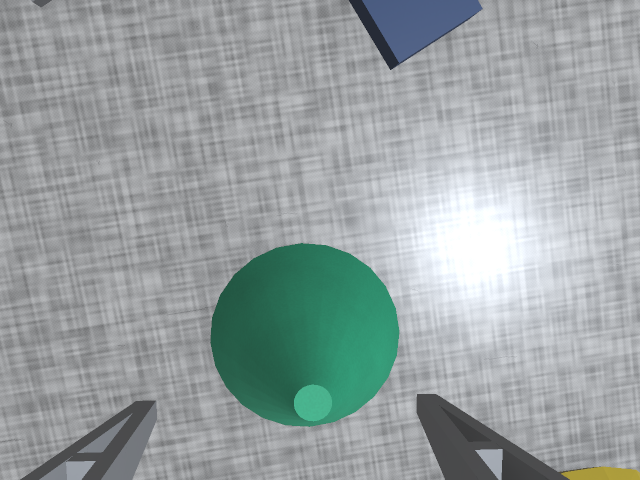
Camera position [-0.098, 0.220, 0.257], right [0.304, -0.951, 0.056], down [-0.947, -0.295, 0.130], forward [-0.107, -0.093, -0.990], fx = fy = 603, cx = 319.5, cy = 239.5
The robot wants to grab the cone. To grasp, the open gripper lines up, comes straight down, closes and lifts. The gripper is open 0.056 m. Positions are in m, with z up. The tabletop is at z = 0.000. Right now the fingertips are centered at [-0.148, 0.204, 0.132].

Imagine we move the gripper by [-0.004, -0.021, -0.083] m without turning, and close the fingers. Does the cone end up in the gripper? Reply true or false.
false

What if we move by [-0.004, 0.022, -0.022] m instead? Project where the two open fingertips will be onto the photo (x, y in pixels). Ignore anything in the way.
[83, 363] and [310, 359]

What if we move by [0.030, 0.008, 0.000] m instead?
[159, 265] and [426, 262]

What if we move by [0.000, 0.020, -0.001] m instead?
[67, 383] and [331, 377]

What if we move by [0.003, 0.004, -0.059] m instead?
[186, 317] and [366, 314]
